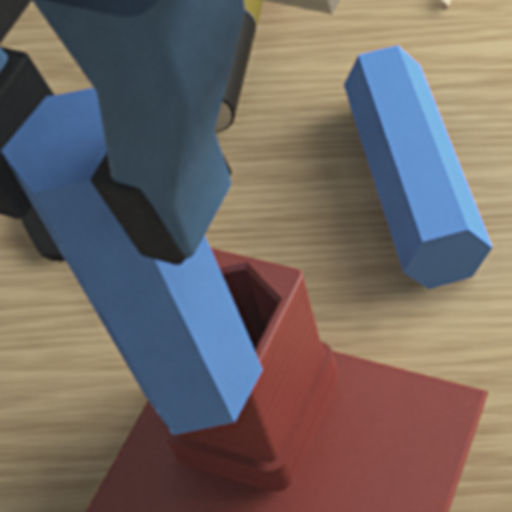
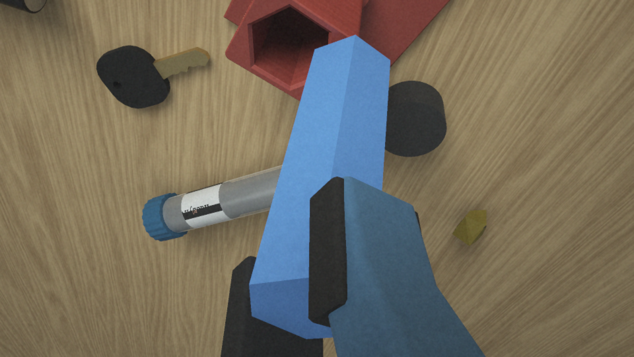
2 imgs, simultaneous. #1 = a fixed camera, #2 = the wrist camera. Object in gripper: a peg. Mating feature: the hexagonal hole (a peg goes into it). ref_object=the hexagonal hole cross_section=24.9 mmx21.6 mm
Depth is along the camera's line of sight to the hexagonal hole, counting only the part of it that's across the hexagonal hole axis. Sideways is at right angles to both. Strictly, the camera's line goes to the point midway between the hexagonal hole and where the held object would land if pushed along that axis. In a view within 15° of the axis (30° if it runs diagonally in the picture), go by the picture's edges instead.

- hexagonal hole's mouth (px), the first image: [220, 311]
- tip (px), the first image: [203, 382]
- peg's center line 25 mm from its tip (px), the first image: [167, 311]
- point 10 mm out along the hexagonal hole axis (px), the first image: [210, 285]
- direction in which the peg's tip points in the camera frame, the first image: [0.12, 0.70, 0.70]
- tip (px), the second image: [349, 73]
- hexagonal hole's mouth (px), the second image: [289, 50]
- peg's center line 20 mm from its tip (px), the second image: [342, 118]
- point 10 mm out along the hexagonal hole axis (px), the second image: [283, 69]
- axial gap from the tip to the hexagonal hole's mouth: 2.1 mm
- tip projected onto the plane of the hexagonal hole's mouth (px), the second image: [350, 69]
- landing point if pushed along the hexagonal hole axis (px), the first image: [205, 387]
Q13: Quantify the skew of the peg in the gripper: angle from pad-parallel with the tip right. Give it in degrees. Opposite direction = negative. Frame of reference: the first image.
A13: +3
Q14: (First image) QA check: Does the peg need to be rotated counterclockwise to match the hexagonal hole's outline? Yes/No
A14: Yes
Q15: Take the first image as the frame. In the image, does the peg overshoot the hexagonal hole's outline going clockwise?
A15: Yes.
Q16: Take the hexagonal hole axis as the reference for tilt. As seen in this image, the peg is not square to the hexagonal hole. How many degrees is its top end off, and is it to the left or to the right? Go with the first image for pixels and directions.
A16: 2 degrees, to the left
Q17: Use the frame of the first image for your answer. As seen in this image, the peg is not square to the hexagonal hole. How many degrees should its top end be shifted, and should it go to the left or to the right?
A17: 2 degrees, to the right
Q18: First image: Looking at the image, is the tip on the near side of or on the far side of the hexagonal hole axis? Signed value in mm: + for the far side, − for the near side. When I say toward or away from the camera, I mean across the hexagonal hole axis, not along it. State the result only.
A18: -16.1
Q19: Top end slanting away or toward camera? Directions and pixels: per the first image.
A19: away
